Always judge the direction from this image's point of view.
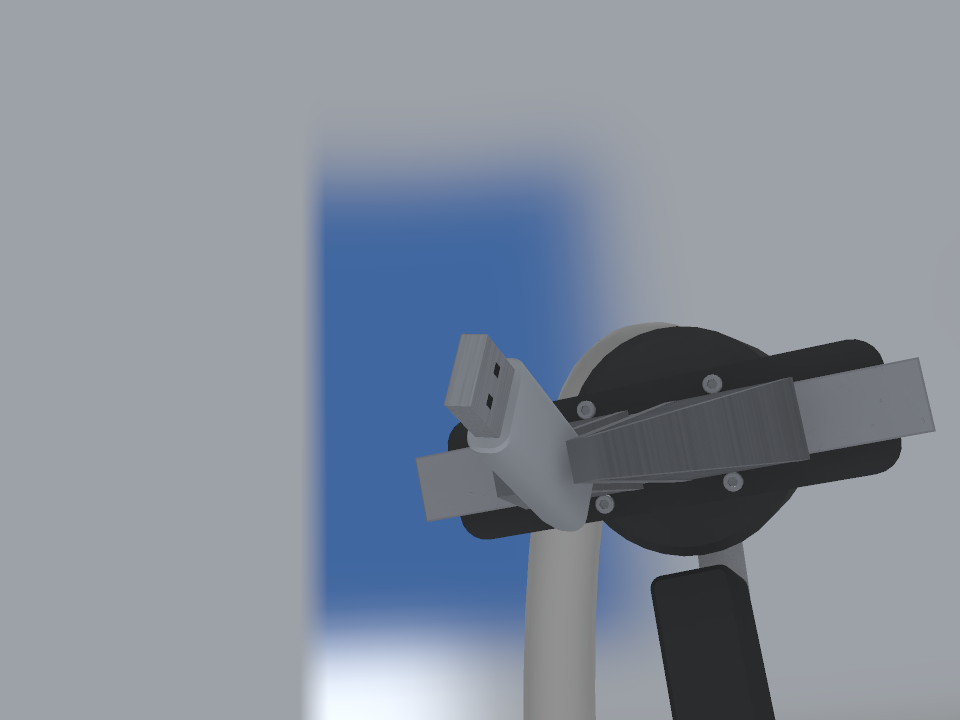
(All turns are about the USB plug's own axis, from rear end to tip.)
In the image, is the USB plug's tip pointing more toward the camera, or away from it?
toward

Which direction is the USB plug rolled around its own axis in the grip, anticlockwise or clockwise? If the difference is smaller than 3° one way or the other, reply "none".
clockwise

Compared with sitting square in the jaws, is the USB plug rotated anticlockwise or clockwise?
clockwise
